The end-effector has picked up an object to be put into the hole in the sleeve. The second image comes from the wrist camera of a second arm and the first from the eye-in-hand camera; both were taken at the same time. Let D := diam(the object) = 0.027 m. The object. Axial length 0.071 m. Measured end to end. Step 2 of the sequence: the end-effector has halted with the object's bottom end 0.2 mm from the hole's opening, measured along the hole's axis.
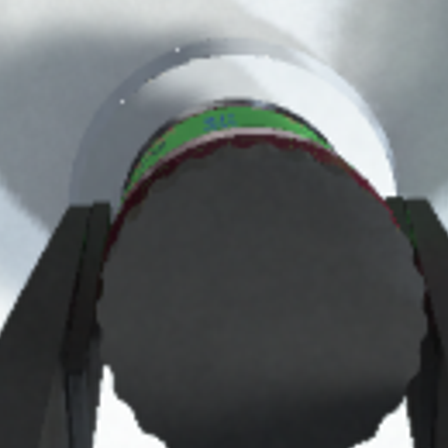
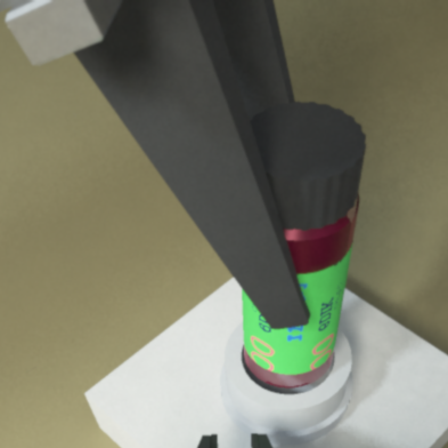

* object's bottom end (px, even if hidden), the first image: (237, 215)
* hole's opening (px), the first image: (237, 216)
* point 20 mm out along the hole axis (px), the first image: (243, 236)
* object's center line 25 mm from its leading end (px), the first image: (243, 241)
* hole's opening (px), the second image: (287, 355)
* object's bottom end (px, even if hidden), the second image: (288, 355)
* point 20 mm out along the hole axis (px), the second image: (290, 311)
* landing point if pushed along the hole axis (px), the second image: (288, 355)
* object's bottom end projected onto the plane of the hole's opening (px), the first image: (237, 215)
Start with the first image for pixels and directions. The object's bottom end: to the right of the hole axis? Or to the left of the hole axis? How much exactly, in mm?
0.1 mm left
